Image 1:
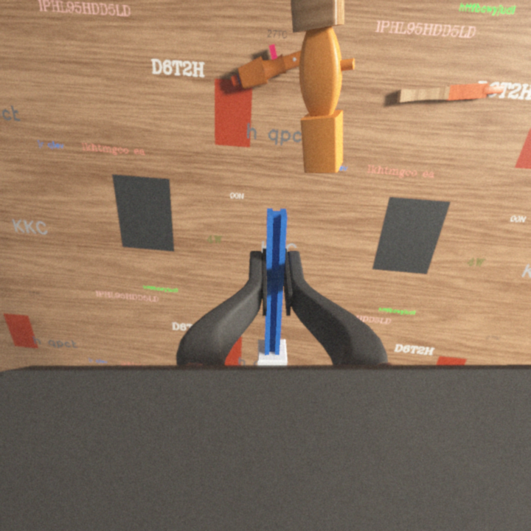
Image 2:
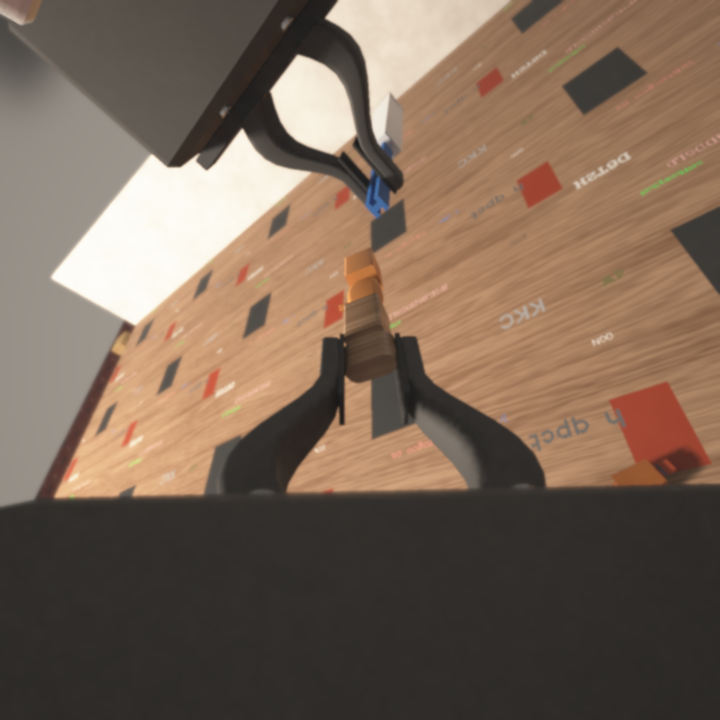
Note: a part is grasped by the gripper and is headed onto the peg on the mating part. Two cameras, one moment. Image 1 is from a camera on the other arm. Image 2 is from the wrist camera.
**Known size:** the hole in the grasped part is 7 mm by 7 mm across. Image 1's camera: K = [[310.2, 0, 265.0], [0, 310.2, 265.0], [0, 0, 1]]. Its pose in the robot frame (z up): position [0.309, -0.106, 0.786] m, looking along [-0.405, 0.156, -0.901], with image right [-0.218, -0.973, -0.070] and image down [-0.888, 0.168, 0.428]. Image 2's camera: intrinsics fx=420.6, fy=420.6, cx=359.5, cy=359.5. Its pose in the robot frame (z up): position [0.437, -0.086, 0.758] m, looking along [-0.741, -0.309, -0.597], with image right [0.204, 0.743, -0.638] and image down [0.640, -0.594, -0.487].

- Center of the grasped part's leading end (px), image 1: [323, 167]
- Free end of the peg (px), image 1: [276, 212]
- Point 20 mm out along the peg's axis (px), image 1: [279, 149]
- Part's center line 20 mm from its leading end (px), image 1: [321, 101]
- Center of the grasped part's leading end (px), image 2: [362, 264]
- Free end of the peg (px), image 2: [377, 207]
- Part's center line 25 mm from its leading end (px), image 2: [365, 294]
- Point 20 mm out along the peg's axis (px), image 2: [374, 231]
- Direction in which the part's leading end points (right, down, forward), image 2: [-0.03, -0.60, 0.80]
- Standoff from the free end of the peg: 11.9 mm
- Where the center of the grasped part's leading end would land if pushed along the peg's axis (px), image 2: [365, 249]
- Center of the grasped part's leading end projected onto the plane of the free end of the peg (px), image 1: [319, 201]
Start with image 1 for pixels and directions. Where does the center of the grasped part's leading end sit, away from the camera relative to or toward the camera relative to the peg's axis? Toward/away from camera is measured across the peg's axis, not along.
Away
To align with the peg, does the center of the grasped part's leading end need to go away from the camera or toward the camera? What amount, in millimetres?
Toward, 11.6 mm
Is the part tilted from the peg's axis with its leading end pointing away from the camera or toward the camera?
Away
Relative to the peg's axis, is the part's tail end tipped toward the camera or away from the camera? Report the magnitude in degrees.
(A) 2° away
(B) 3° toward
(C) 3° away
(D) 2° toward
D
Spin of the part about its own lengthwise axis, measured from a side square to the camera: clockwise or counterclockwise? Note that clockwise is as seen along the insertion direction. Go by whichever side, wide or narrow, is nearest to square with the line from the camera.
Clockwise
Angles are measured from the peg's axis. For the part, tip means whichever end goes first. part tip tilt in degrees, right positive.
9
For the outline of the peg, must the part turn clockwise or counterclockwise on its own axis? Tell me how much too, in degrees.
Counterclockwise, 21°
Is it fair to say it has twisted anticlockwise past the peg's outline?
No
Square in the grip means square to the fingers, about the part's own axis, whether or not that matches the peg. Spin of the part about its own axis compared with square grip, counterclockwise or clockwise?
Counterclockwise
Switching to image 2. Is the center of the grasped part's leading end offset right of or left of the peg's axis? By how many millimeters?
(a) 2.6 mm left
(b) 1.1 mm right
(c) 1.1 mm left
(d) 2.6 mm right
a
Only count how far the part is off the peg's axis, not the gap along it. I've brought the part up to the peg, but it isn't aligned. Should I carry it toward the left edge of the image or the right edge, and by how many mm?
The right edge, 2.6 mm
